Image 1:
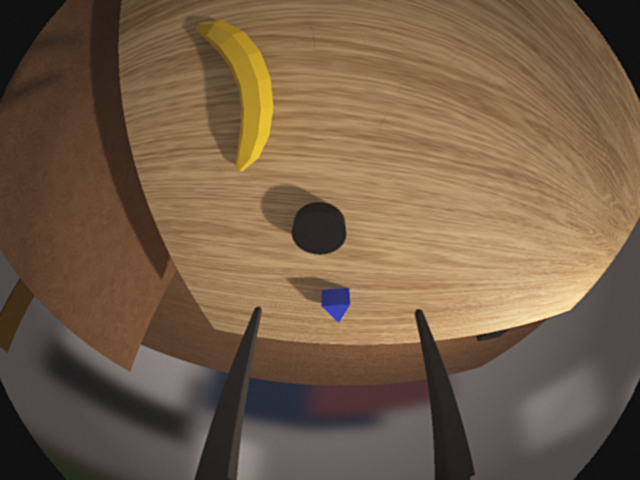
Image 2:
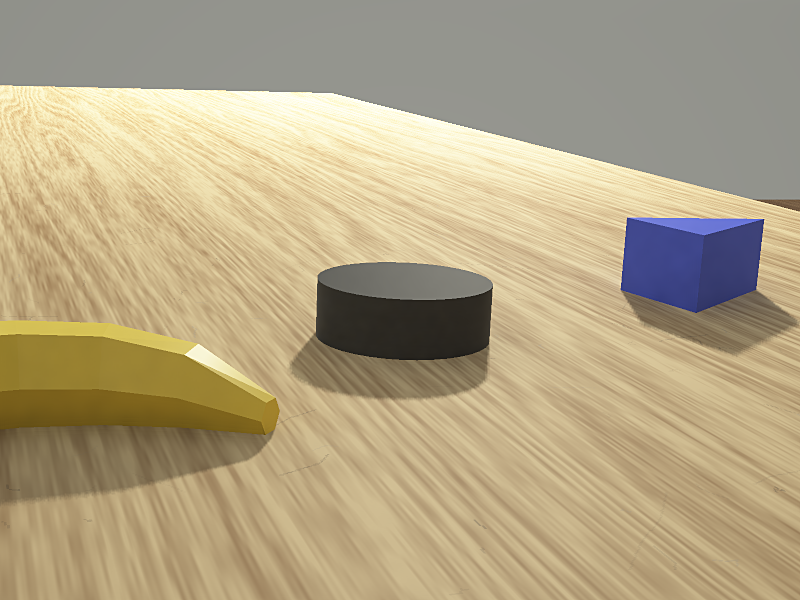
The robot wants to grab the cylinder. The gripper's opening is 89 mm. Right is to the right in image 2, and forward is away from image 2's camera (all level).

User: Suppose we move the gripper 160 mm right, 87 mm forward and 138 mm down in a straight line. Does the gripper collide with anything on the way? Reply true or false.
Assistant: false
